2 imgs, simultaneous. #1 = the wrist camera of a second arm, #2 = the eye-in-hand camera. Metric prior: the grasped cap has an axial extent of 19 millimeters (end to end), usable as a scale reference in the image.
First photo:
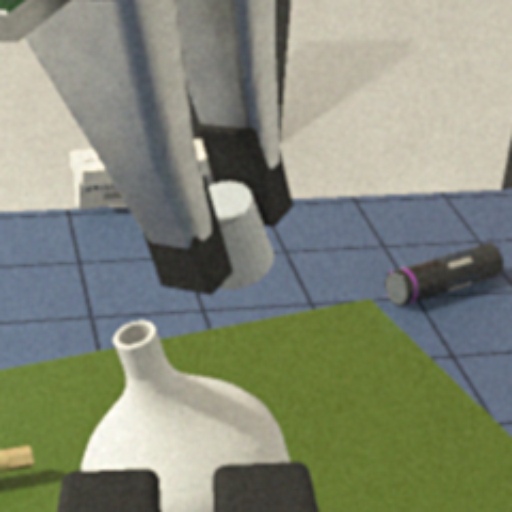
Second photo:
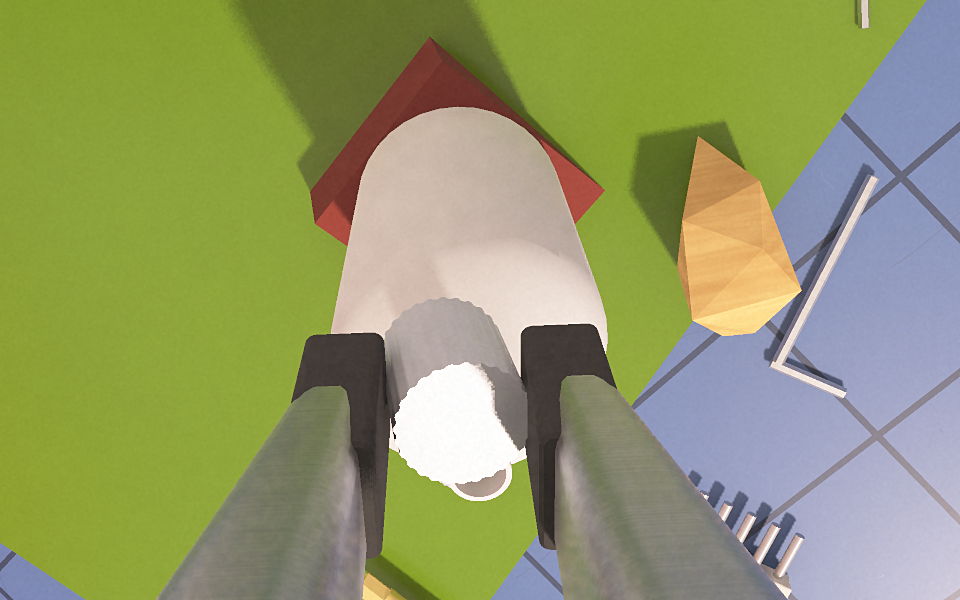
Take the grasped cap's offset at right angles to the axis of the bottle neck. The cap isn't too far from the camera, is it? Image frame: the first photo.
No, it isn't.

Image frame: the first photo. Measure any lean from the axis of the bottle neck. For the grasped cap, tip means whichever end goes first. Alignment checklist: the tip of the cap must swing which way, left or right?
left

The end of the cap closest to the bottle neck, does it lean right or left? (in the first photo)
It leans right.

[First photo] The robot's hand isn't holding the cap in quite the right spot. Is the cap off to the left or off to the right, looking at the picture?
It's off to the right.

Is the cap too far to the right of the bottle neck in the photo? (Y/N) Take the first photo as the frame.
Y

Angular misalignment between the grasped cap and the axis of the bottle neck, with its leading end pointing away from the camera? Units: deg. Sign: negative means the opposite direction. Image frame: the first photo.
6

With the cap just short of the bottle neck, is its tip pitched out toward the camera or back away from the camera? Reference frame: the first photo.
Back away from the camera
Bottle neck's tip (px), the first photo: (134, 334)
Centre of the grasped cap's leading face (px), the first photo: (240, 265)
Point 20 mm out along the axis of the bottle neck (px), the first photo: (112, 274)
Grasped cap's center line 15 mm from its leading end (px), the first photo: (221, 218)
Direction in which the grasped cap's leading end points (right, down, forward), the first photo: [0.31, 0.63, 0.71]
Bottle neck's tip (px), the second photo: (479, 475)
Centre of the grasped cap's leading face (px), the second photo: (441, 353)
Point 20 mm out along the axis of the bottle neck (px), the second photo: (485, 548)
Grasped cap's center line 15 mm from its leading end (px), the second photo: (459, 409)
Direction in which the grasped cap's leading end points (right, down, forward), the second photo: [-0.18, -0.42, 0.89]
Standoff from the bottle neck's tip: 26 mm
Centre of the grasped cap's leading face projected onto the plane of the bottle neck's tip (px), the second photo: (440, 277)
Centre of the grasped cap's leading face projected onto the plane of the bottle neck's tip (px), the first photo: (263, 346)

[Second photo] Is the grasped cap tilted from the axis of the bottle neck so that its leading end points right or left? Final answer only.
Left
